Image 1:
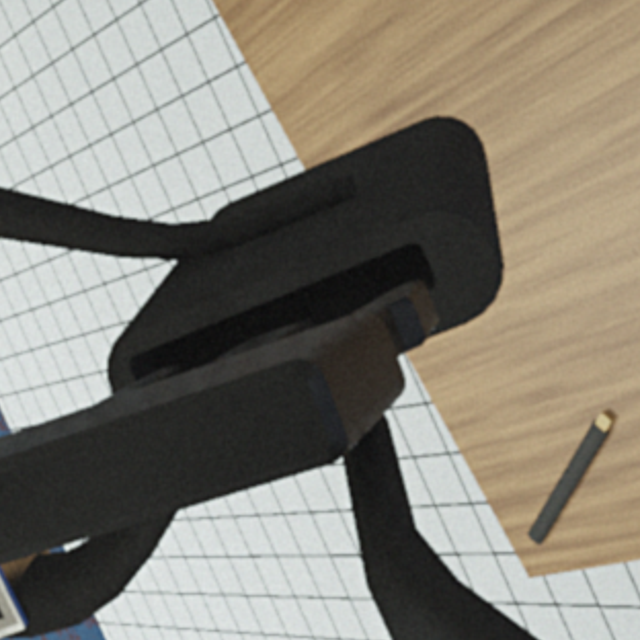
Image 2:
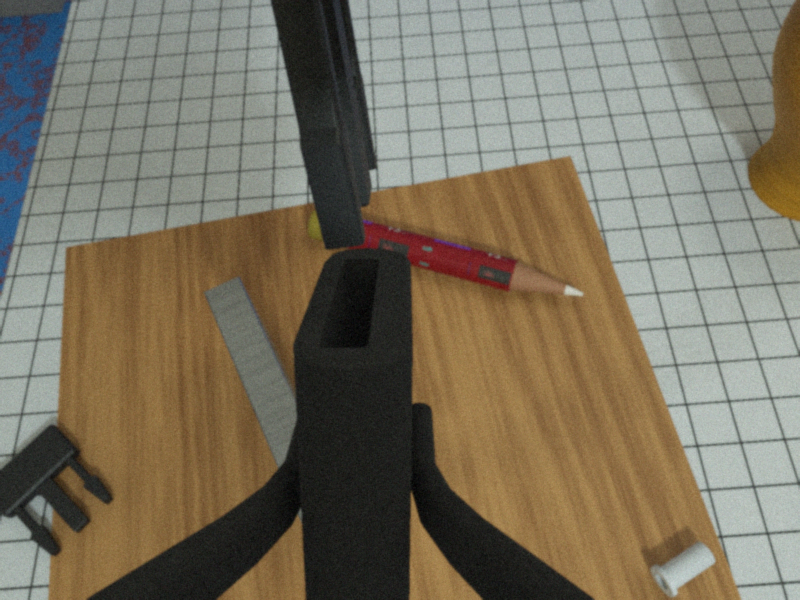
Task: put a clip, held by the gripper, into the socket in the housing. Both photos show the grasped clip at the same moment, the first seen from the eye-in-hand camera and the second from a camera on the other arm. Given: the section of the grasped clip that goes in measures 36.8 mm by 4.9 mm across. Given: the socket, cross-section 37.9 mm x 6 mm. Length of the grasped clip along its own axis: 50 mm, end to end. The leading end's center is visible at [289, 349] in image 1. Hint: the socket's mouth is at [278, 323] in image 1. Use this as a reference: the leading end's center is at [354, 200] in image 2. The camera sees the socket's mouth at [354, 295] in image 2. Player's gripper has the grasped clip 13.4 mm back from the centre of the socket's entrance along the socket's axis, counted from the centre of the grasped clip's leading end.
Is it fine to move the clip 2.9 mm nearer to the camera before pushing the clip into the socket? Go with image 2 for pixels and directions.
No. Tilt the clip's back end 9° to the right and 8° further from the camera, pivoting on its leading end. Then make that move, and guide it straight in.
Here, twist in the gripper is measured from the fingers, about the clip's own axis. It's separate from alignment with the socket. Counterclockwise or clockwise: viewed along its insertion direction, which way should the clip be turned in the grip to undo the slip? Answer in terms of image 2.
It should be turned clockwise in the grip.
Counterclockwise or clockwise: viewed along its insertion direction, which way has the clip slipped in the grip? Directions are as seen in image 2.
It has slipped counterclockwise in the grip.
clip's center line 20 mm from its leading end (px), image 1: [224, 393]
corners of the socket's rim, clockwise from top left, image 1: [125, 358], [418, 239], [439, 286], [146, 403]
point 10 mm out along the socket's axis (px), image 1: [268, 349]
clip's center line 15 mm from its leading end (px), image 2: [334, 94]
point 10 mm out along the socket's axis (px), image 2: [352, 228]
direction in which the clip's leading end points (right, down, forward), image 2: [0.14, 0.87, 0.47]
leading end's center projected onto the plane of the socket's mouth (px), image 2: [355, 289]
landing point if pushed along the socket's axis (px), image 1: [301, 315]
